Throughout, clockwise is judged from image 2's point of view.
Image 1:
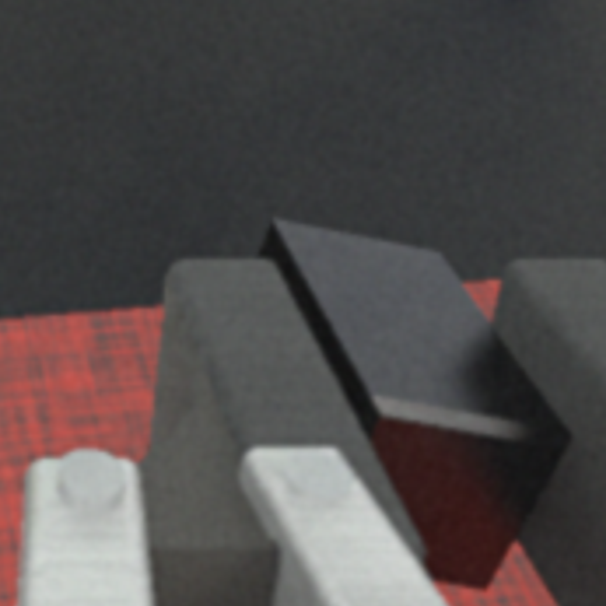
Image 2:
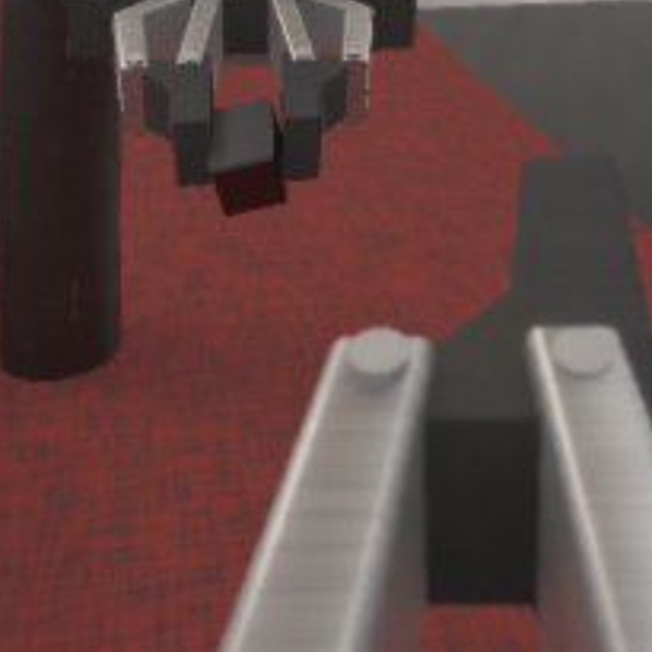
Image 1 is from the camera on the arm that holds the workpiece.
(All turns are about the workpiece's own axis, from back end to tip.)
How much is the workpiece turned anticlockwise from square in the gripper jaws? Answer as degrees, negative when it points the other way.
13

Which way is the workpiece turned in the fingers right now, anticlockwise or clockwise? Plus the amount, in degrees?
anticlockwise, 13°
